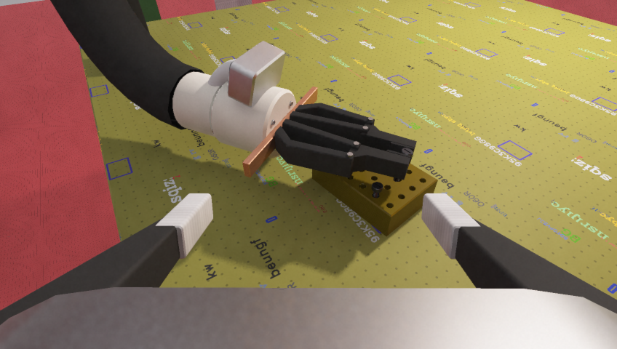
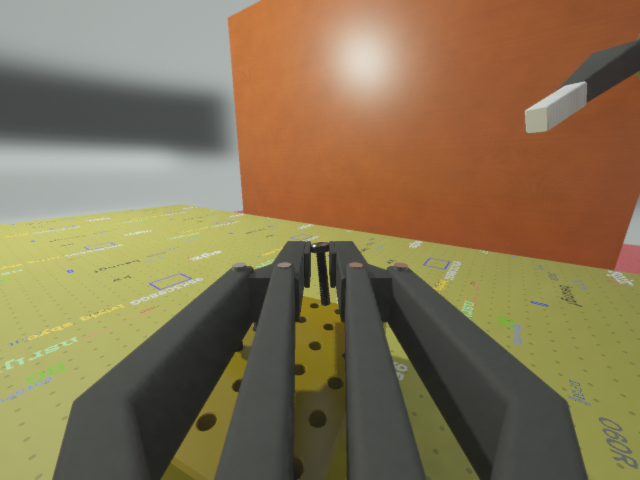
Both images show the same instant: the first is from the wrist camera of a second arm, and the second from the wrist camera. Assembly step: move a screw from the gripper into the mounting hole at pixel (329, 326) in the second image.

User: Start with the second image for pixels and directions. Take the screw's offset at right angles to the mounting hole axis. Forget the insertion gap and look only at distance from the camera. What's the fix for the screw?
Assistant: Move it toward the camera.
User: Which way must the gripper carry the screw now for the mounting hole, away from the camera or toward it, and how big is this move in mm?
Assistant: Toward the camera, 5.5 mm.
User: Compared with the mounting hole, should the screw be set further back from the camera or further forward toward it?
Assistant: Further forward
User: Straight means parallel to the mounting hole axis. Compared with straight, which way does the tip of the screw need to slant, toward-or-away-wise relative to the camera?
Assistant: Away from the camera
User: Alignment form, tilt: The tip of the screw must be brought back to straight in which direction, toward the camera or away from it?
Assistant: The tip must be brought back 6° away from the camera.
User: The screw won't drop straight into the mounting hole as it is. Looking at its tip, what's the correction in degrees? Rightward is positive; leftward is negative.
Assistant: -6°
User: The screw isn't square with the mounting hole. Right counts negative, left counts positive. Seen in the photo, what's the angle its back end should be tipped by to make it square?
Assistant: -6°
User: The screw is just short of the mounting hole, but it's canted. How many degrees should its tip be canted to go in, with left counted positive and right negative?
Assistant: +6°
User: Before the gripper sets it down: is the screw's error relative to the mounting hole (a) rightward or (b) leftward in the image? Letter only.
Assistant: b
